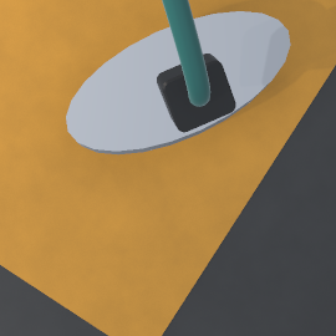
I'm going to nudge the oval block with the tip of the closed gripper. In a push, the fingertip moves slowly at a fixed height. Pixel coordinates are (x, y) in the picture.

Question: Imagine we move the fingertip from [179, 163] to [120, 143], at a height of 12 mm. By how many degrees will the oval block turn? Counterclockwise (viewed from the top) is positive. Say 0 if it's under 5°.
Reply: -10

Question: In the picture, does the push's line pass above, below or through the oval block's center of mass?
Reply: Below it

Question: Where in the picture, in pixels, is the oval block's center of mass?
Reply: [177, 84]
